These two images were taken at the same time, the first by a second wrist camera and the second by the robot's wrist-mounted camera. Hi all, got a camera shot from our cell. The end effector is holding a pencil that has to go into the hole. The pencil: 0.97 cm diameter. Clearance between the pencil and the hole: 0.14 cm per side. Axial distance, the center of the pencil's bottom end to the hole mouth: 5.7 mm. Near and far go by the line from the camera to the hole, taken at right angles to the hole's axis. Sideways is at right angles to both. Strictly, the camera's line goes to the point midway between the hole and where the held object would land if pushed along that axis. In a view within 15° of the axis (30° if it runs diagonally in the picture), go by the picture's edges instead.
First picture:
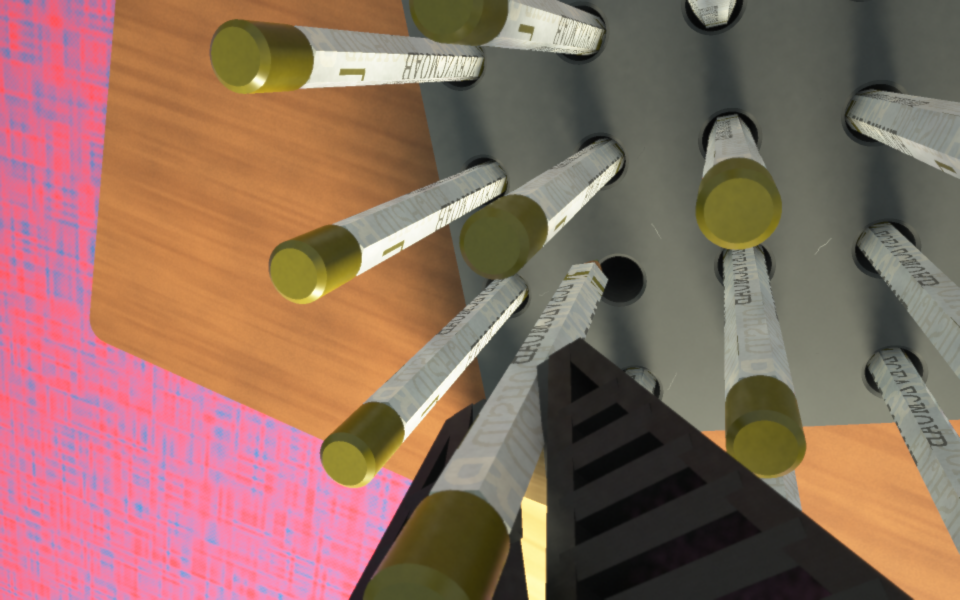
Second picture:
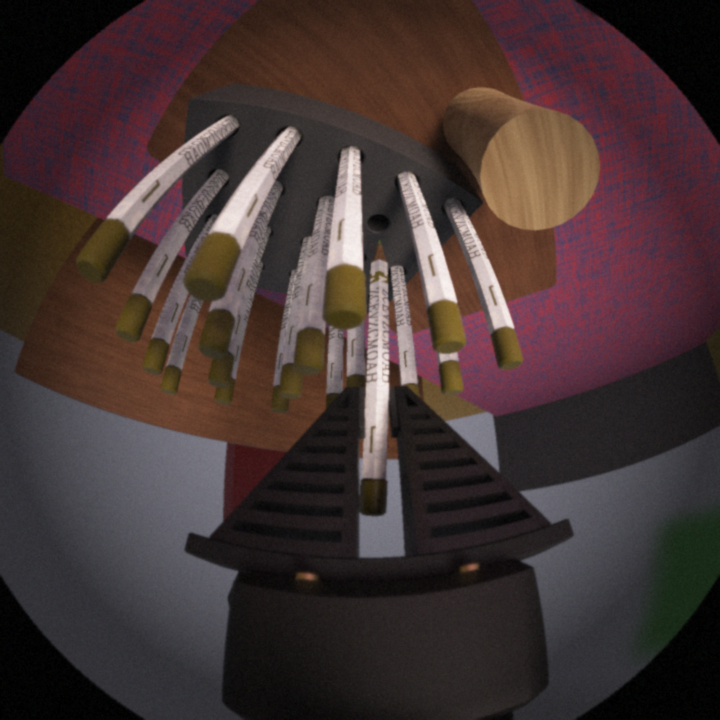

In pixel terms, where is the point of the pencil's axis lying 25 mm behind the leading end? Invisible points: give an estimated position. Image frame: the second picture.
(379, 270)

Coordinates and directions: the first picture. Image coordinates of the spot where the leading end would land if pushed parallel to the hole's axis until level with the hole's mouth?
(599, 256)

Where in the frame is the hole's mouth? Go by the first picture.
(618, 280)

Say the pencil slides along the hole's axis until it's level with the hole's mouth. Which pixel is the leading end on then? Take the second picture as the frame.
(378, 234)

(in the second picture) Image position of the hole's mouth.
(378, 223)

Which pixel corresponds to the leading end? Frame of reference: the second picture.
(379, 240)

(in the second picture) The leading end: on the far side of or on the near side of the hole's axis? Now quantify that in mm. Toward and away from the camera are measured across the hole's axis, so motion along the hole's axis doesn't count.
7.9 mm to the far side

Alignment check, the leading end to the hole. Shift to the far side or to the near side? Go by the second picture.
Near side

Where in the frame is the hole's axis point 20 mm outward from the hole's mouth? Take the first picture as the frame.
(607, 303)

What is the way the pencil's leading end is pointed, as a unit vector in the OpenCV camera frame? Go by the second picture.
[0.05, -0.90, 0.43]

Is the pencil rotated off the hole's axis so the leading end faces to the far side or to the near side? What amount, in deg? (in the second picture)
1° to the far side

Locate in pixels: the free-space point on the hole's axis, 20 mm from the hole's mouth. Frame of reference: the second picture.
(380, 245)

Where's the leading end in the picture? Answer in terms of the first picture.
(596, 261)

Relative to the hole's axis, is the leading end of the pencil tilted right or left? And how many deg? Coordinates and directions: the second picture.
3° right

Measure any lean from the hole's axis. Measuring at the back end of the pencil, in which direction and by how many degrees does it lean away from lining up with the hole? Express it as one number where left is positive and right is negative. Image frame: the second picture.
+3°

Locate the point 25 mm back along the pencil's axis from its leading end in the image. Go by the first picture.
(584, 285)

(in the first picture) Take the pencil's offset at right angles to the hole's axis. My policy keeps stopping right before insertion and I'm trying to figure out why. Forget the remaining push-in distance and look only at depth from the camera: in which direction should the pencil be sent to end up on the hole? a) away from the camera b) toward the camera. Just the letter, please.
a

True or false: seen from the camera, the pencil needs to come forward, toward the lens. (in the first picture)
False

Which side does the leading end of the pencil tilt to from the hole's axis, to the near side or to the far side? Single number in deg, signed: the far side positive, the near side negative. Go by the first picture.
3

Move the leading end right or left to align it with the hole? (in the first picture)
Right

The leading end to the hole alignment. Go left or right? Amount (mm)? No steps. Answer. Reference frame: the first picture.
7.2 mm right
